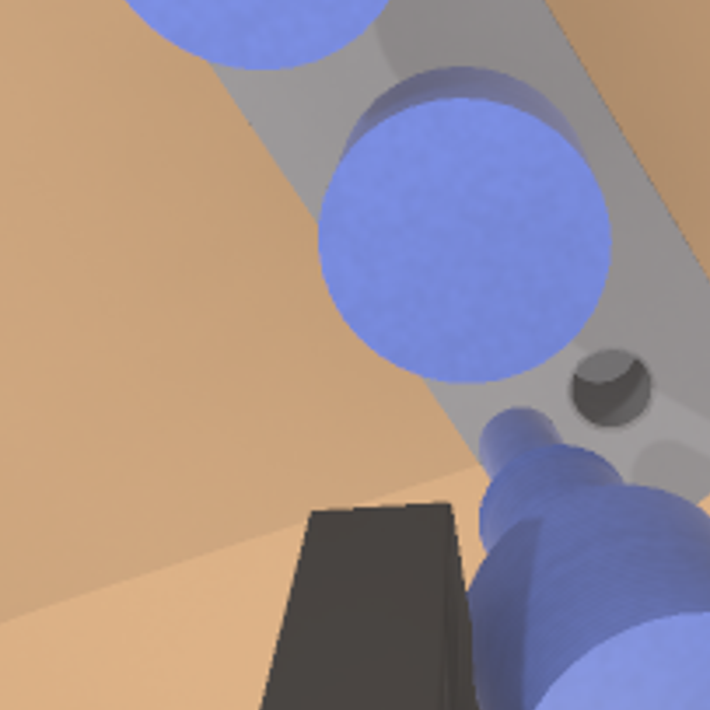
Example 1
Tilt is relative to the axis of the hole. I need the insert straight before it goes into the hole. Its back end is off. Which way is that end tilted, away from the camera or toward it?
Away from the camera.
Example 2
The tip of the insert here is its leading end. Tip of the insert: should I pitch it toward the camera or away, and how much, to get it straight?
Away, 4.9°
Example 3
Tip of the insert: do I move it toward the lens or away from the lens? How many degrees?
Away from the lens, 4.9°
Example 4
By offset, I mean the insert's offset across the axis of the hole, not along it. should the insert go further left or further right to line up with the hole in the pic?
further right
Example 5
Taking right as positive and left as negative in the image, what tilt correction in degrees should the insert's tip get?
8.2°
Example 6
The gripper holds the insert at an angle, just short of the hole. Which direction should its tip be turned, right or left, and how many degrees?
Right, 8.2 degrees
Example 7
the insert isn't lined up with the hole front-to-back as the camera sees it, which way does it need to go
back, away from the camera
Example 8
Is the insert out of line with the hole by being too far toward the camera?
Yes
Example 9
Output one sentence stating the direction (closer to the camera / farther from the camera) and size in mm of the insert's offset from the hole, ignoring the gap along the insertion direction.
The insert is 1.2 mm closer to the camera.
